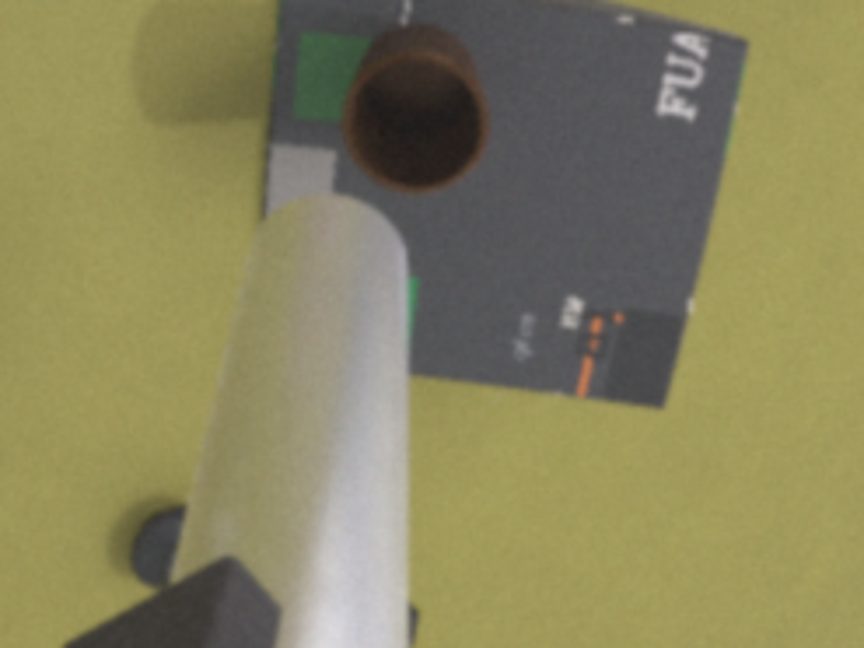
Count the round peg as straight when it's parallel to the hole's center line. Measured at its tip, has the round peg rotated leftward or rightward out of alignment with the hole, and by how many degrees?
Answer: Leftward, 2°
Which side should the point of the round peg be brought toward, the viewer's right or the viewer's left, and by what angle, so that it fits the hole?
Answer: The viewer's right, 2°
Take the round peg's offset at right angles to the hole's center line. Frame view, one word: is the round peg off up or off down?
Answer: down
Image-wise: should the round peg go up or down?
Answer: Up
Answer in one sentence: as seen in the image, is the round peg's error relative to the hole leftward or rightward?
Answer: Its error is leftward.
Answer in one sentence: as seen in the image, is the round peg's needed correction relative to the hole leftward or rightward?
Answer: Its needed correction is rightward.
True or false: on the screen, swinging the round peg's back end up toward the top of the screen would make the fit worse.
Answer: False
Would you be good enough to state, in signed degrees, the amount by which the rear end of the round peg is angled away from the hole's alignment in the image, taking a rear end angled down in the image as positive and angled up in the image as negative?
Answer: +10°
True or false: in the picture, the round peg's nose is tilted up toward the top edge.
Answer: True
